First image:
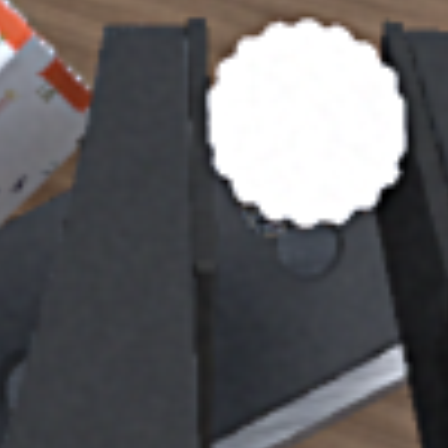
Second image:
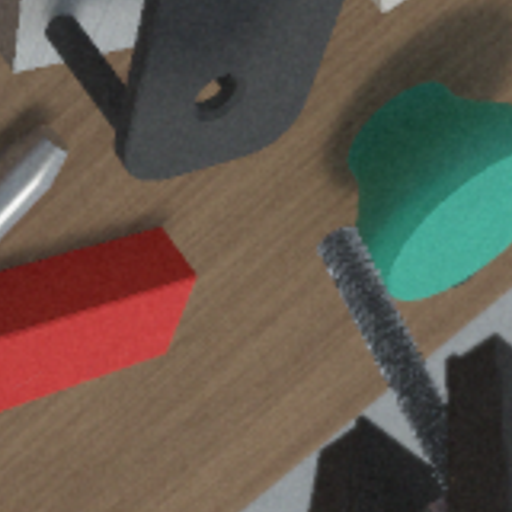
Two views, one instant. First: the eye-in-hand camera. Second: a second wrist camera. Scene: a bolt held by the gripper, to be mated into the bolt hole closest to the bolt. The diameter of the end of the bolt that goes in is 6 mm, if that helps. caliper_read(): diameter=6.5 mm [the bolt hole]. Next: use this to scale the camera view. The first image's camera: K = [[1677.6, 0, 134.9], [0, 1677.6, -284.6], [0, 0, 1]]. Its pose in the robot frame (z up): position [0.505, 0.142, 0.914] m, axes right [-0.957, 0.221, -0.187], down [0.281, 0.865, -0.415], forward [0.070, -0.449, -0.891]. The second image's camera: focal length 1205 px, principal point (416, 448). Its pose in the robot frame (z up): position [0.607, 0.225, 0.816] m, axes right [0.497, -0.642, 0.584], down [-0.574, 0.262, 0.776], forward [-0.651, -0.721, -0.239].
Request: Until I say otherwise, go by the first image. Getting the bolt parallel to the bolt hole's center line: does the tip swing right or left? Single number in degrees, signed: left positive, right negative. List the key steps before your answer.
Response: Tip at (268, 204)
30 mm back along its center line: (294, 147)
If it were straight, that would be at (224, 144)
The difference has a component of 69.7 px right
At about 12.76 px/mm, that's 69.7 / 12.76 = 5.5 mm
Its back end leans asin(5.5 / 30) = 11° that way, so its tip points left
Final answer: -11
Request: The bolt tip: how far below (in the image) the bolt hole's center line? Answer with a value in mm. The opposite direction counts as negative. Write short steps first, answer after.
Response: Tip at (268, 204), bolt hole at (305, 242)
Gap along the axis ≈ 26.2 mm
Pushed straight in, it lands at (297, 242)
Its miss has a component of 0.5 px toward the top of the picture
Scale that way ≈ 9.63 px/mm
Offset = 0.5 / 9.63 = 0.1 mm
Final answer: -0.1
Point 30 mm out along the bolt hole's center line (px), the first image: (273, 198)
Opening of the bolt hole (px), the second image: (219, 97)
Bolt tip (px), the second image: (335, 237)
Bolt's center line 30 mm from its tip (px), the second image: (442, 442)
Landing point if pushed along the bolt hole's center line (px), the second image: (223, 93)
